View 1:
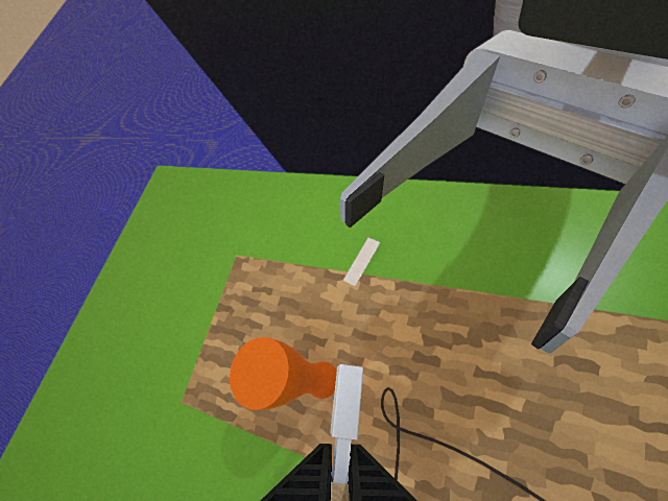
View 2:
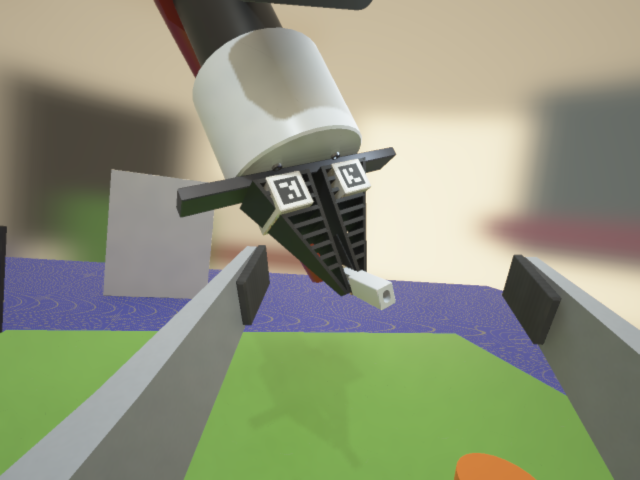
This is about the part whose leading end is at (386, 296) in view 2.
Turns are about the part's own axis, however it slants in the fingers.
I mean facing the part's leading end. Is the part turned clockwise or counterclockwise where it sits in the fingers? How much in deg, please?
5° counterclockwise

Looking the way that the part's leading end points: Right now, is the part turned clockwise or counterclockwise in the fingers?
Clockwise
